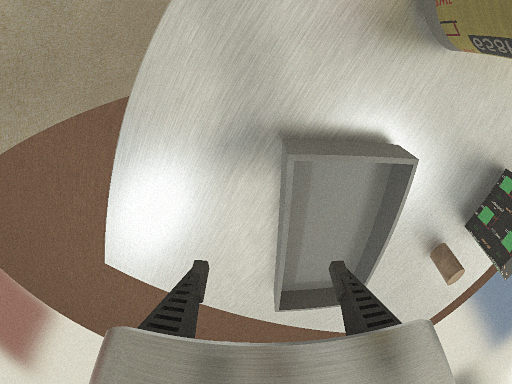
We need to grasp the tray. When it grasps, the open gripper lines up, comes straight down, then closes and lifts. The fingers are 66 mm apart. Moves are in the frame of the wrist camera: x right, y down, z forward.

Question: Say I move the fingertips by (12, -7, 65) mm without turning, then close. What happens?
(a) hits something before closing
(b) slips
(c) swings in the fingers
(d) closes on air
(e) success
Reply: e

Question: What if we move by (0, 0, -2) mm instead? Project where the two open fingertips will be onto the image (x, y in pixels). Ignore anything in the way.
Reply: (208, 265) and (330, 266)

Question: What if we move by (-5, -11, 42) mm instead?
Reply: (213, 231) and (305, 232)

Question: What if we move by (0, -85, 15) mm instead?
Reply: (214, 115) and (321, 119)

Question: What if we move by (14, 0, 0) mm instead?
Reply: (235, 265) and (352, 263)

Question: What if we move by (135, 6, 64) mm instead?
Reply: (377, 241) and (426, 236)

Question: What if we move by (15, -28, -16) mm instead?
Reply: (233, 217) and (370, 218)

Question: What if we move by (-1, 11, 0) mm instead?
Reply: (207, 283) and (325, 283)
